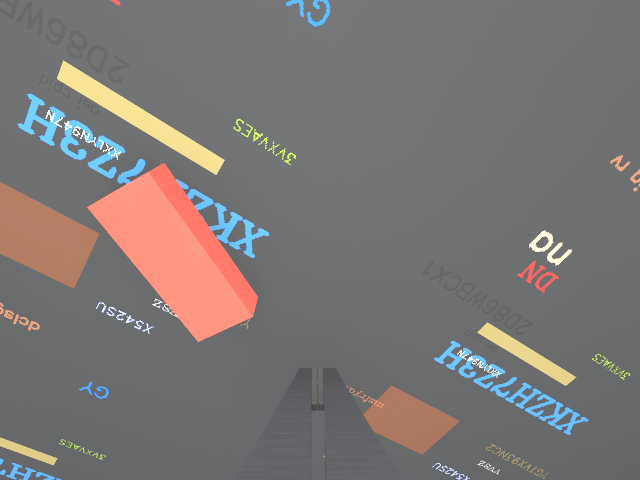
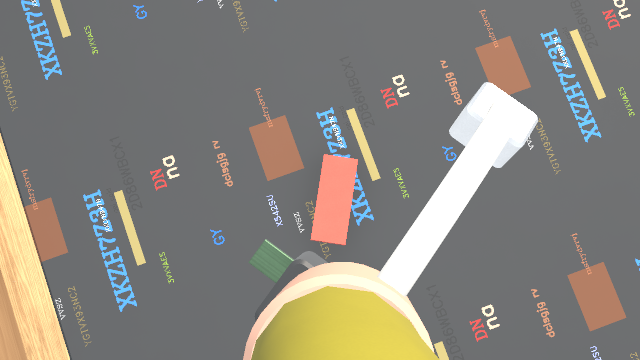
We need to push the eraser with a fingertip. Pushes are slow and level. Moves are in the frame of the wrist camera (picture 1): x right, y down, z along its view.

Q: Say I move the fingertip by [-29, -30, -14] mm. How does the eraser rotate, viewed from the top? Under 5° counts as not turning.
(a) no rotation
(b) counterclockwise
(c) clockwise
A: a
